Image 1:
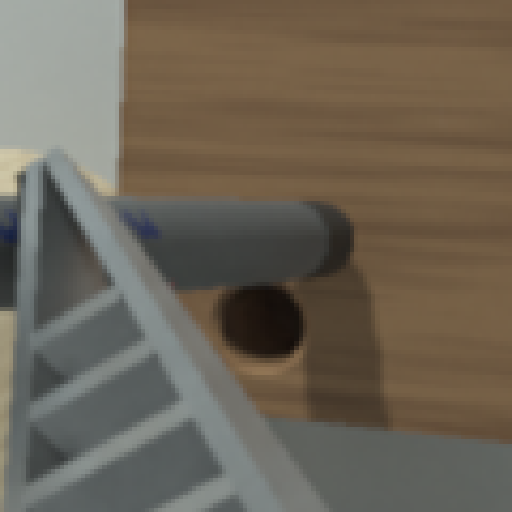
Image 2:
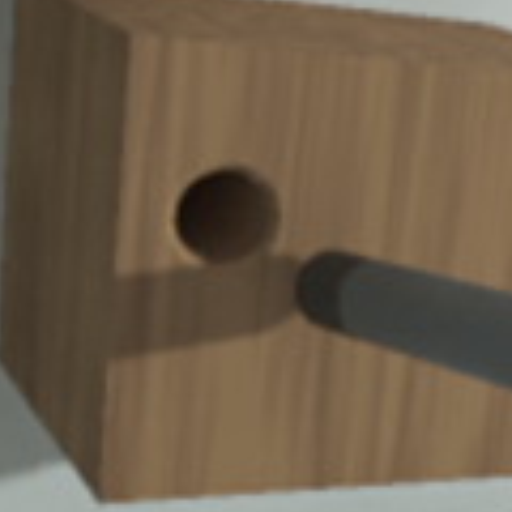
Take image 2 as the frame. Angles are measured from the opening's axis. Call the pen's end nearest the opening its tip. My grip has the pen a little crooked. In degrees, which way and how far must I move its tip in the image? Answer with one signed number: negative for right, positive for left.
-6°

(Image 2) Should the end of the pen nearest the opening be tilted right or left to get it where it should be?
right

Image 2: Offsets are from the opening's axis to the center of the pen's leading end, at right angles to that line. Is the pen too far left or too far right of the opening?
right

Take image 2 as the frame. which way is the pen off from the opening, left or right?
right

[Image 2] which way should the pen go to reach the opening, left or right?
left

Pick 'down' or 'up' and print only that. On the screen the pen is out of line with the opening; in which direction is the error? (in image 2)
down

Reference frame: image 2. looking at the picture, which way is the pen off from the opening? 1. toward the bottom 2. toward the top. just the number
1

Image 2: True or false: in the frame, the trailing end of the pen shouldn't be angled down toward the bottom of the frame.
False

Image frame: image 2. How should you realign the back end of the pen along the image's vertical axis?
Tilt it down
